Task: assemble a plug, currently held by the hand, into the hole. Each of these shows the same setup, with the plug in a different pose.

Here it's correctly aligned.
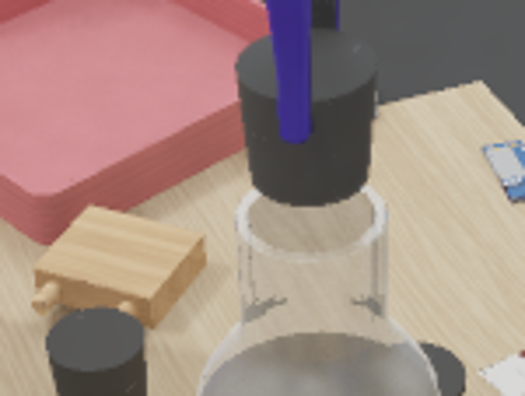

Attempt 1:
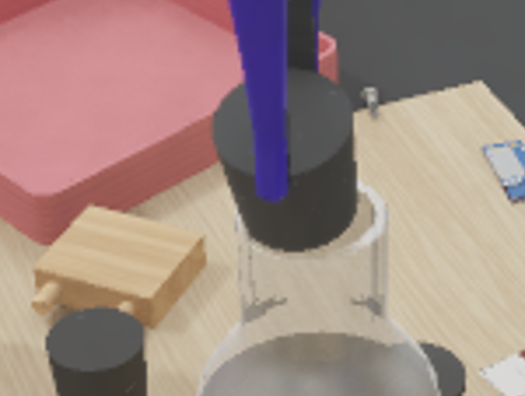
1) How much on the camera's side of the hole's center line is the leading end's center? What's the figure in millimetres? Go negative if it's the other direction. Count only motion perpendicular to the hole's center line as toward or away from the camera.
3

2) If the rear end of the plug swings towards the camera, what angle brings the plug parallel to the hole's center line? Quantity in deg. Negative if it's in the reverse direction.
-15.4

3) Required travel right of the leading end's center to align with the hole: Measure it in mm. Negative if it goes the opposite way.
3

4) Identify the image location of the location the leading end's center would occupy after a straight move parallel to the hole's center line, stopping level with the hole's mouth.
(299, 221)

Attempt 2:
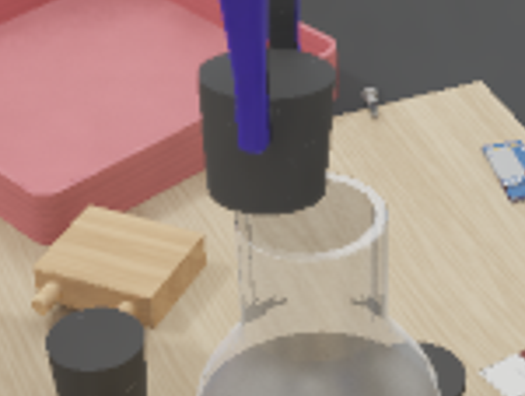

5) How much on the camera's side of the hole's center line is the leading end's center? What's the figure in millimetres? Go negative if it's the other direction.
-1

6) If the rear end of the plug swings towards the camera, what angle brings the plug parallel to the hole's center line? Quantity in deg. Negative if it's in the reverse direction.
9.3

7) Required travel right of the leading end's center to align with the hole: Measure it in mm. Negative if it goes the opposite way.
11

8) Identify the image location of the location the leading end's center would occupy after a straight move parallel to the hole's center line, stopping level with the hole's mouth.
(268, 213)

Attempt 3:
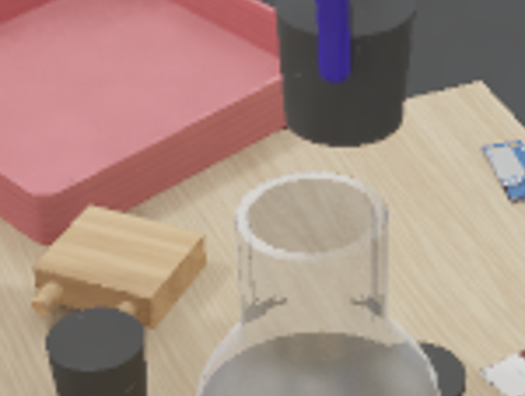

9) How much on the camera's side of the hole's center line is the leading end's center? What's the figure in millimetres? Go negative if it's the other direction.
-12

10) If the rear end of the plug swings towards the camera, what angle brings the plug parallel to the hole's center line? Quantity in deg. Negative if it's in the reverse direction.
2.0

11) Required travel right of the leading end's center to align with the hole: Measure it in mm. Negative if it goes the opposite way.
-9

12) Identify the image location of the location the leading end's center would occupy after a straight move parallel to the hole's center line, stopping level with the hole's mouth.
(345, 185)

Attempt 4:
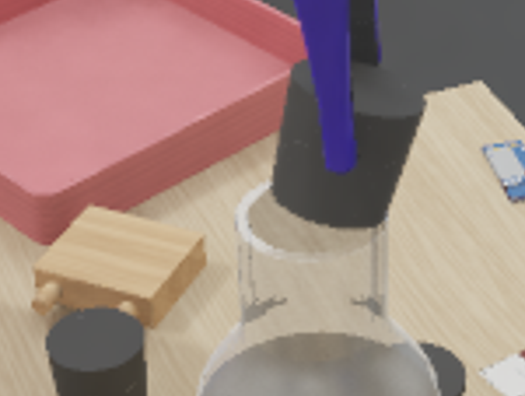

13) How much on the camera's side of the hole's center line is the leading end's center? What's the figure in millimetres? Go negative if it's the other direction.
4

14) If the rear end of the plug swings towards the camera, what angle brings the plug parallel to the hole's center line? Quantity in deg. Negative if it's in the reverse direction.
10.0

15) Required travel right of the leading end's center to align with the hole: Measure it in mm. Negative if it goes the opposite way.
-4

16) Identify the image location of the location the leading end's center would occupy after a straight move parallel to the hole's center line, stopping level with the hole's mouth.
(328, 222)

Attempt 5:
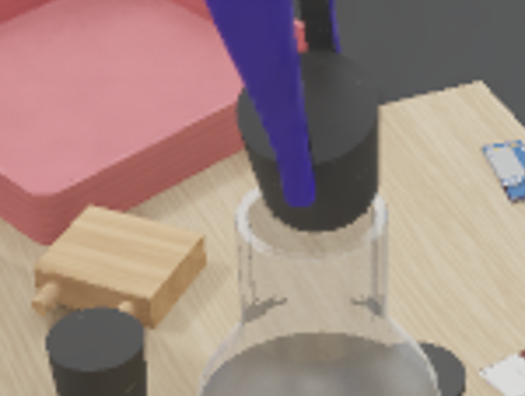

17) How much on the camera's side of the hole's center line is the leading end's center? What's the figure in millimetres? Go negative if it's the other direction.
0

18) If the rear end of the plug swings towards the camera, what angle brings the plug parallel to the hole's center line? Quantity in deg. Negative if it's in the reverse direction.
-20.3

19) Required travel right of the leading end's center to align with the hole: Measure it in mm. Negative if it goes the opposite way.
-2

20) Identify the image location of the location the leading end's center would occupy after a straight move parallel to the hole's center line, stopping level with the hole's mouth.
(321, 214)
